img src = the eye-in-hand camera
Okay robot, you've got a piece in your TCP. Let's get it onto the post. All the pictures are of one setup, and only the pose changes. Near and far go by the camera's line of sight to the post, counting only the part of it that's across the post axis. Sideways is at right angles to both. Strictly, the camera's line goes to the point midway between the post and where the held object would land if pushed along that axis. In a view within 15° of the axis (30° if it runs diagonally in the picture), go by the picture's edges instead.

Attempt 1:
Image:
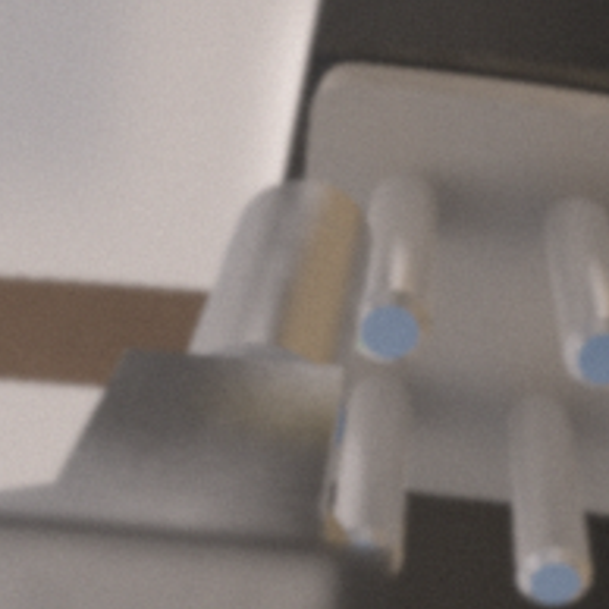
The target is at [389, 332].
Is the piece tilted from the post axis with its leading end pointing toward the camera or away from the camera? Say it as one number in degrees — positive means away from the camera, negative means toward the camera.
-4
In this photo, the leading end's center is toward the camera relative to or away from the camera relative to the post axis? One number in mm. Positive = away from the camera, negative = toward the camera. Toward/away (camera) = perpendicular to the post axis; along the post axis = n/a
-15.8
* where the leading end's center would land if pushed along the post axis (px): [309, 222]

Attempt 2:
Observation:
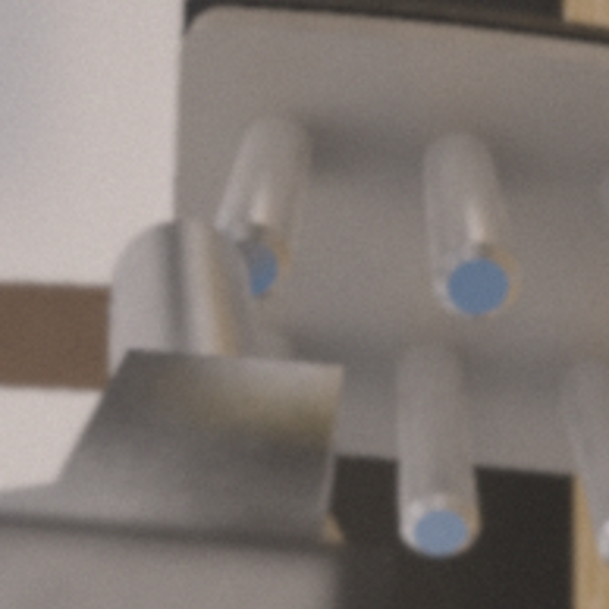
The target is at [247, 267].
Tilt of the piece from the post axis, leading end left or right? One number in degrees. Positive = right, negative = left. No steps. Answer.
-10
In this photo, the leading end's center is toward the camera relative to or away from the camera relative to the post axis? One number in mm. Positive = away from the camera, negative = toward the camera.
3.5
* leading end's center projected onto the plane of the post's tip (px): [183, 271]

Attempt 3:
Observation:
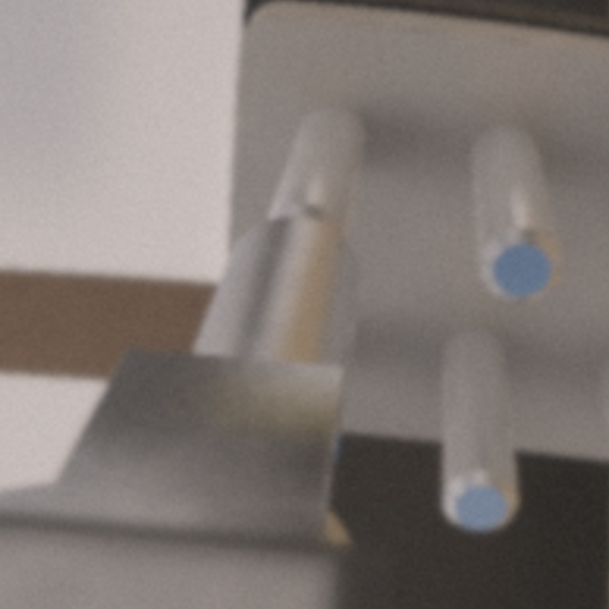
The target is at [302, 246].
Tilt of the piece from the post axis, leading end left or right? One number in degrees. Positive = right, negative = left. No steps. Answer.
0
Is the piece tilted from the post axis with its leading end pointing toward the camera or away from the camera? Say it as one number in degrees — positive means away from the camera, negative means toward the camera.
0
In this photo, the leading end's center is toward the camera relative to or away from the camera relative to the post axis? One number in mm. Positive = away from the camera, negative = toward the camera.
0.0
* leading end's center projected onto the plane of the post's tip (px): [302, 246]

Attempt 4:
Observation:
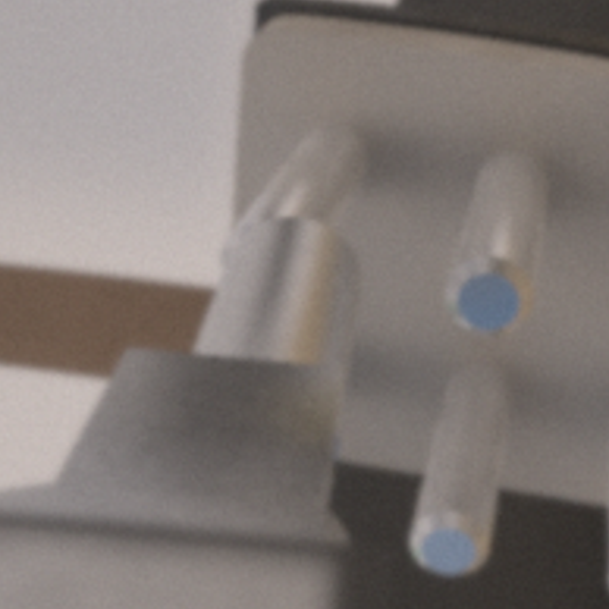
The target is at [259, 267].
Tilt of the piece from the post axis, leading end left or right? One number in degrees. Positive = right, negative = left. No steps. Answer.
-6
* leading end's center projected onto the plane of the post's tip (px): [298, 271]

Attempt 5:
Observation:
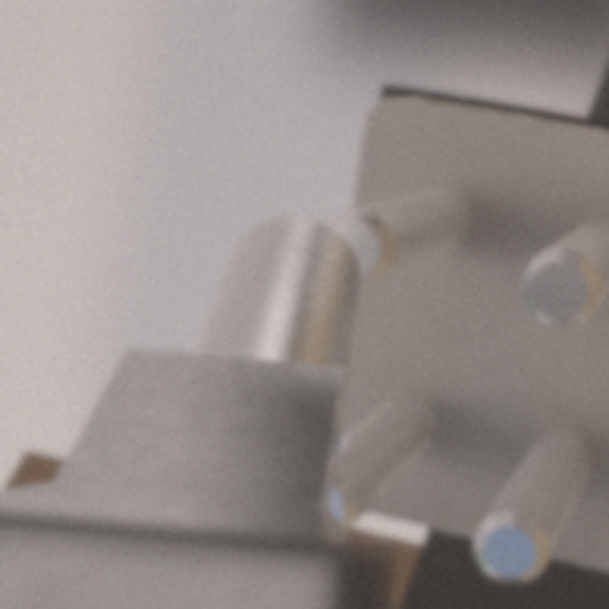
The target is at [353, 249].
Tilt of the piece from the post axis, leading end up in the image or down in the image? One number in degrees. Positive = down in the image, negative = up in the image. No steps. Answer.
-20
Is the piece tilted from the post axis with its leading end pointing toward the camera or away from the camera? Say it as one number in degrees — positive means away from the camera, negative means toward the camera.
8
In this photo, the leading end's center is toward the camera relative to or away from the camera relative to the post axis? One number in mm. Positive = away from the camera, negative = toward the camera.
1.9
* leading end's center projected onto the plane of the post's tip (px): [345, 258]

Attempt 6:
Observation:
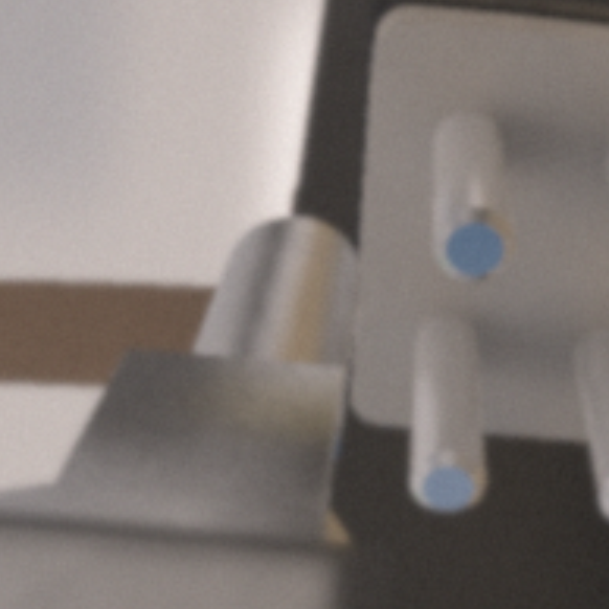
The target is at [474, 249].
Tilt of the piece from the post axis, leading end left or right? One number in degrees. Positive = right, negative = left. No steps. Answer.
0
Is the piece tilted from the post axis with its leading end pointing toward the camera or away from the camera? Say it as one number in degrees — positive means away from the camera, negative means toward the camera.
0
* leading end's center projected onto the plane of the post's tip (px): [304, 239]
